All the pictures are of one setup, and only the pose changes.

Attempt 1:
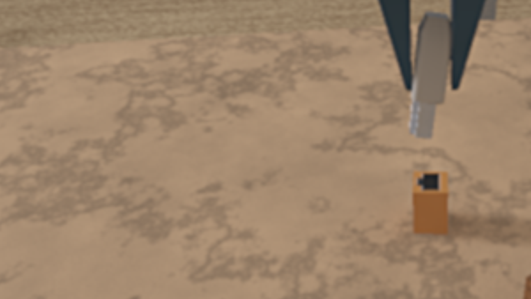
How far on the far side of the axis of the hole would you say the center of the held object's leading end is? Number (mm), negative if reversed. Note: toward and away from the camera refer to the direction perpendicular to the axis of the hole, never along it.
-2

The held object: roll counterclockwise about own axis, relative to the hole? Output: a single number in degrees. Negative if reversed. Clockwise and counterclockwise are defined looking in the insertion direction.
2.8

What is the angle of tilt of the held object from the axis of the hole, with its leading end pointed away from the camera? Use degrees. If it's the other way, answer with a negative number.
-10.3

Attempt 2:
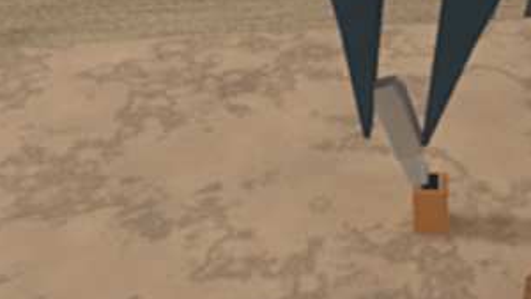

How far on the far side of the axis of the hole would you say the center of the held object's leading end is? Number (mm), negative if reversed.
1

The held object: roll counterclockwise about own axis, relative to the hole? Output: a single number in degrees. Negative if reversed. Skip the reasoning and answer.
-1.8

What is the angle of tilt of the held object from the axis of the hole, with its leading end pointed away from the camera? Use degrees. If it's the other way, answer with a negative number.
-2.3

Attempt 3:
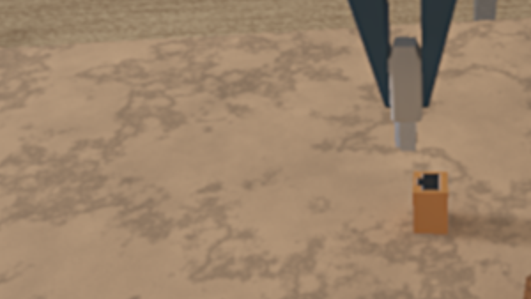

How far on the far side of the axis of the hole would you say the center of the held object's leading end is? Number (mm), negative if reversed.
10

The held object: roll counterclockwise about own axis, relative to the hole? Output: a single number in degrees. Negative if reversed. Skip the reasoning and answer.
0.0

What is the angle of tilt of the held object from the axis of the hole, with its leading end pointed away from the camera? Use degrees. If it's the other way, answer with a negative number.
0.0

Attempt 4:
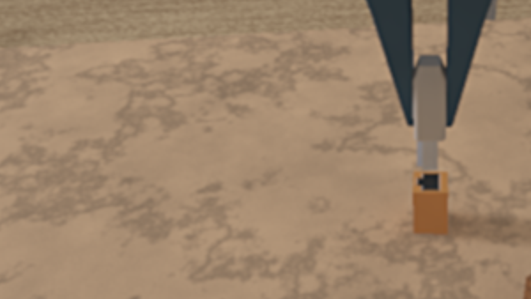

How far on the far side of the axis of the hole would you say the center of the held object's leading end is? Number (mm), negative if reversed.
0

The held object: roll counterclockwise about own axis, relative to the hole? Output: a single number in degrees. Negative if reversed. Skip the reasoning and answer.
0.0

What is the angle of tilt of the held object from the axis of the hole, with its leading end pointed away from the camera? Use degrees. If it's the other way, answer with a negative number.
0.0

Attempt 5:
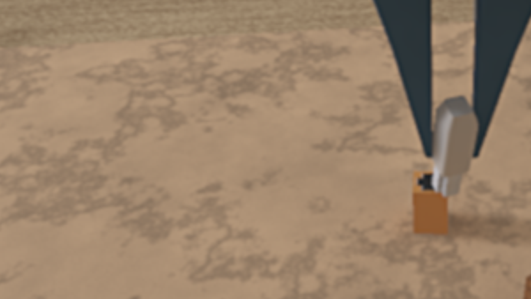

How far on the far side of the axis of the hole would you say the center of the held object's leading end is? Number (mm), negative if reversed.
-6

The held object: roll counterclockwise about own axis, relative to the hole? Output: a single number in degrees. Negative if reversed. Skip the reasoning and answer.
22.6

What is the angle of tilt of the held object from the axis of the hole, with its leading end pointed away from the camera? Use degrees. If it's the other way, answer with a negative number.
15.2

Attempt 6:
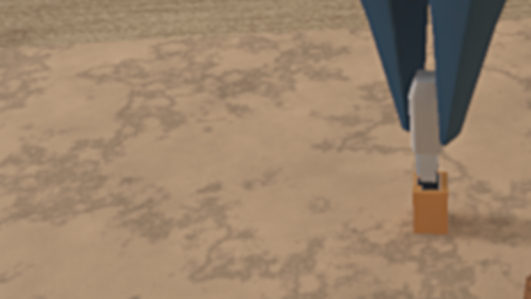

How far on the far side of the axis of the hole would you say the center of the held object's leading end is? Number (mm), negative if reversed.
2

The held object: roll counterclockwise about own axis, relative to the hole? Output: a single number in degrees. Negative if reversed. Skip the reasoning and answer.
-5.5

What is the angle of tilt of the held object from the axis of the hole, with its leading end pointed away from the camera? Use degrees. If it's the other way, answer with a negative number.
1.2

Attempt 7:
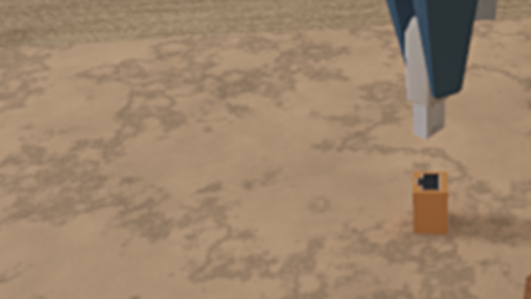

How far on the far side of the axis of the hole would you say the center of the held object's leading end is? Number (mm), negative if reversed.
-4

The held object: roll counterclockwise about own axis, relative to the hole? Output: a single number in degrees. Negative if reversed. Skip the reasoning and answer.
-38.0

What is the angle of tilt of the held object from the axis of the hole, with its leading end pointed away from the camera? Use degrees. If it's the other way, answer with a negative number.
0.0
